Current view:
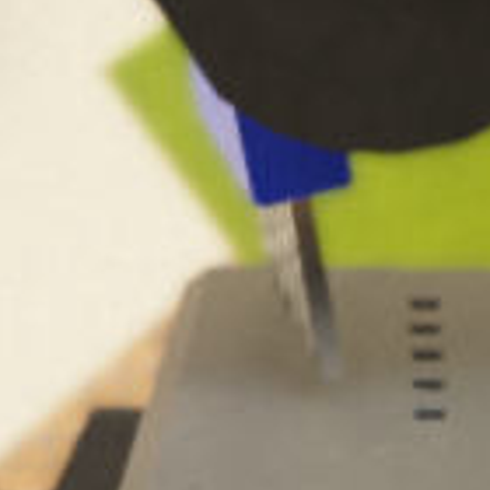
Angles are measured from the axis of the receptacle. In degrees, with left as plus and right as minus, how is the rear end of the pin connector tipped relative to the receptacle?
+10°
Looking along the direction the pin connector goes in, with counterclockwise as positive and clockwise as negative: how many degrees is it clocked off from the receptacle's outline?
13°
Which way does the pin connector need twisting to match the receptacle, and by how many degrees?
Clockwise, 13°
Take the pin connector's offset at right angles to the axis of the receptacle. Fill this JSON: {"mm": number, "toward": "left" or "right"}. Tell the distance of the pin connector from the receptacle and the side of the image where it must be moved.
{"mm": 6.1, "toward": "right"}
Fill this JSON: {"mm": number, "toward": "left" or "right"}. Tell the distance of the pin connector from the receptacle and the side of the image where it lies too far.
{"mm": 6.1, "toward": "left"}
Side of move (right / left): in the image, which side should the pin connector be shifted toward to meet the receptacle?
Right
